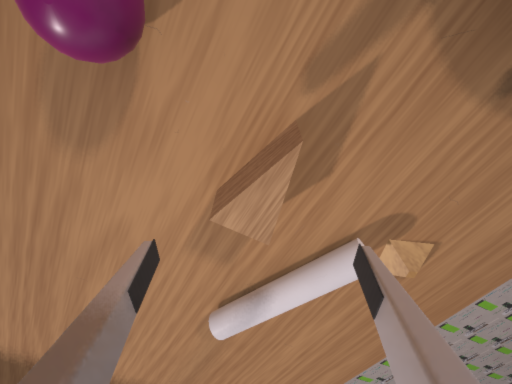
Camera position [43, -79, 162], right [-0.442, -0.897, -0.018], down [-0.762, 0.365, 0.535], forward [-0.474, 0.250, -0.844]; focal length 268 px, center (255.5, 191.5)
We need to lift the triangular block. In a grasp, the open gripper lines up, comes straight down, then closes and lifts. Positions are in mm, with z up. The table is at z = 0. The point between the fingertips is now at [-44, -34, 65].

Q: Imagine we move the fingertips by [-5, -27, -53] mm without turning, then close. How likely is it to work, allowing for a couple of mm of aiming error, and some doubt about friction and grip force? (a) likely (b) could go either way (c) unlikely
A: b
